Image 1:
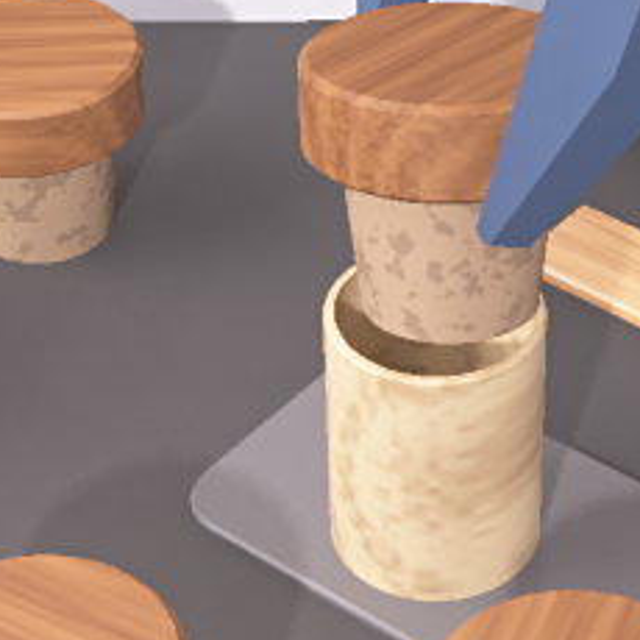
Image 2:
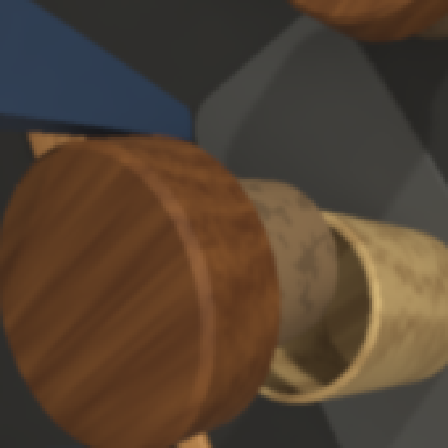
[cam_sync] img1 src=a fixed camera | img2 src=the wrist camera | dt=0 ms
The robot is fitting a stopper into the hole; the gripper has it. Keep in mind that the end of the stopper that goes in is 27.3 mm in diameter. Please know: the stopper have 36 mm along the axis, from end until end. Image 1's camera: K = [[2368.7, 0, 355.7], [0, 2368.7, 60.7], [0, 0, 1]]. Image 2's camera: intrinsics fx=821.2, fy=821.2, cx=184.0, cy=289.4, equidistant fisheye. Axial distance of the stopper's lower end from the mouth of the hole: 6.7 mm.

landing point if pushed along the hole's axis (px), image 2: (294, 261)
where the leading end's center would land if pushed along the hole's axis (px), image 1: (450, 340)
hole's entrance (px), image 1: (434, 309)
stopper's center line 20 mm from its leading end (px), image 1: (449, 163)
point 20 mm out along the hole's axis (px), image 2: (211, 304)
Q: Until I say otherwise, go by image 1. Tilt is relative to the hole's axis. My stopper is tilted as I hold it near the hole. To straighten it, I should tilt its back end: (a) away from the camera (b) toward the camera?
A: b
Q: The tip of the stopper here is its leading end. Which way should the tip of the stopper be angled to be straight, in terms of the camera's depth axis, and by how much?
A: Away from the camera, 11.8°
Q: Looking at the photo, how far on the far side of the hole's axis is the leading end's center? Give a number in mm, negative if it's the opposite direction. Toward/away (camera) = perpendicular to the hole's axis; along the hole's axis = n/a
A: -6.4
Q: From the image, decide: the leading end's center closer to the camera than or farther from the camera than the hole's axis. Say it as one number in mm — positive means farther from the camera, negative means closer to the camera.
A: -6.4
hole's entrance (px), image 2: (290, 305)
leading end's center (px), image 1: (450, 301)
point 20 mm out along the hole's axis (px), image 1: (434, 191)
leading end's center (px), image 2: (270, 259)
